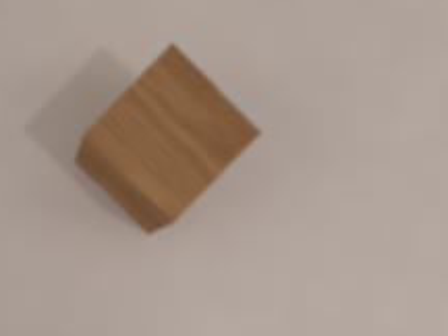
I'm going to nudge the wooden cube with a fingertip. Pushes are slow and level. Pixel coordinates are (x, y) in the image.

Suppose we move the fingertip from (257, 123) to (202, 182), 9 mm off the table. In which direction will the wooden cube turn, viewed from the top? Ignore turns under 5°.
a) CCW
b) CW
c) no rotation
b
